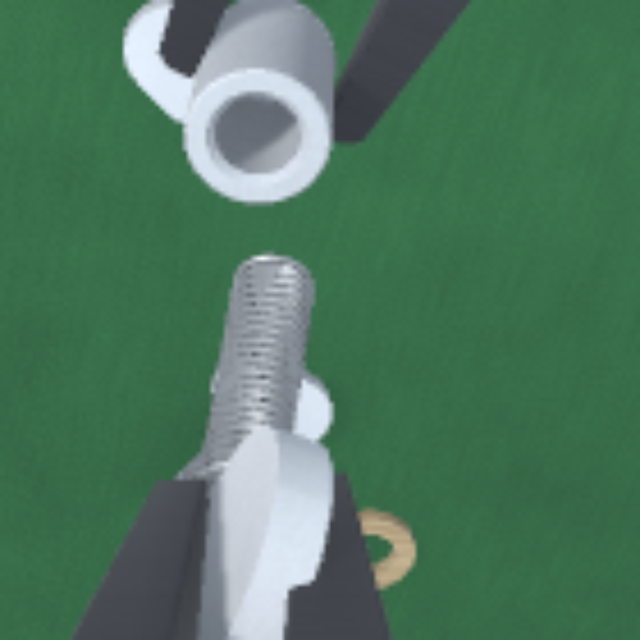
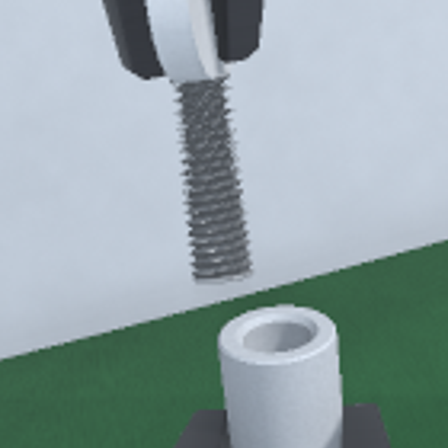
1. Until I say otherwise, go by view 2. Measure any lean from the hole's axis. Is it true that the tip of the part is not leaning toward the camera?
No
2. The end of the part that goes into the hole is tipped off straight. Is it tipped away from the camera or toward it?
toward
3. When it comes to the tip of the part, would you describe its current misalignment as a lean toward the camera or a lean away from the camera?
Toward
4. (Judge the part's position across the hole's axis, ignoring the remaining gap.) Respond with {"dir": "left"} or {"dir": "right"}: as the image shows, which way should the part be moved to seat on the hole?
{"dir": "right"}
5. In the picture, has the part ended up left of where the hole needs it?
Yes
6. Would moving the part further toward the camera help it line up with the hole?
Yes
